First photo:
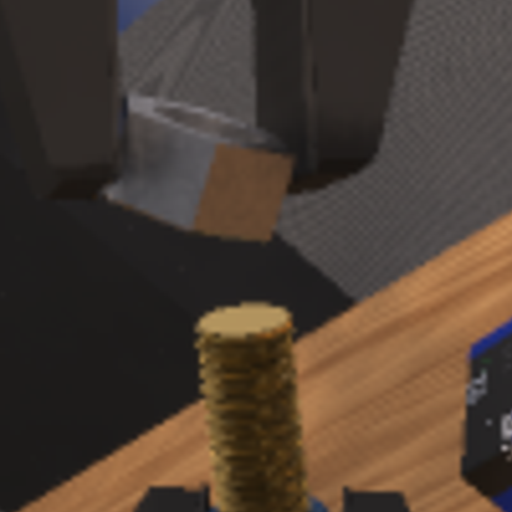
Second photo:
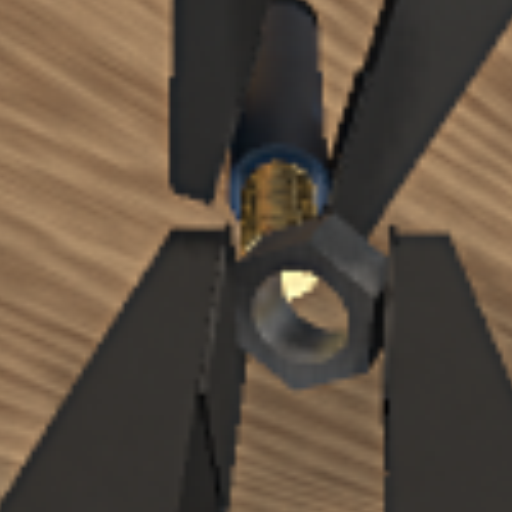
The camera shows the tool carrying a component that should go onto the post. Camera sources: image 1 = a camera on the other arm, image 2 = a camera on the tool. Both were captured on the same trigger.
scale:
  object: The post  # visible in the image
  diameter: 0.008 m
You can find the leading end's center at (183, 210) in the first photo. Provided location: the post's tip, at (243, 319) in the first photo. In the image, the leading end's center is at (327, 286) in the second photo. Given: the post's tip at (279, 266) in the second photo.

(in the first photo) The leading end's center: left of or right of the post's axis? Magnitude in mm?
4 mm left
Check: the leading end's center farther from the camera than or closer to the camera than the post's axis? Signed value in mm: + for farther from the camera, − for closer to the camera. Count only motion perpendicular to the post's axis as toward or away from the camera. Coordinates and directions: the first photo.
-4
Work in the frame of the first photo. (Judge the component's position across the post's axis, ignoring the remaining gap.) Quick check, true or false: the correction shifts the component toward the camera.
False
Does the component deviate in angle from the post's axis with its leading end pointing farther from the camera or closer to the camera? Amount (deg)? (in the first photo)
1.9° closer
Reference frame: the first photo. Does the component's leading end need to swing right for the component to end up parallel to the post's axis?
Yes
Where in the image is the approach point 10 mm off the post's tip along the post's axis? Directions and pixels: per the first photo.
(231, 197)
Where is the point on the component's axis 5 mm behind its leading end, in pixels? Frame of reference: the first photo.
(202, 147)
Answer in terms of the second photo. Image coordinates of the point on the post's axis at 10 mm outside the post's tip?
(280, 315)
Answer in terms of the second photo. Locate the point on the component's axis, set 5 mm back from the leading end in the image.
(308, 309)
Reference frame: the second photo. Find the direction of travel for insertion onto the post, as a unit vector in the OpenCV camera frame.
[-0.16, -0.27, 0.95]
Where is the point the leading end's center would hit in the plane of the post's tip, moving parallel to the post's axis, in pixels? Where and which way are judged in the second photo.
(324, 237)
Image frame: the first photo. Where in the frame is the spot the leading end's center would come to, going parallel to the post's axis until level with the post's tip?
(197, 339)
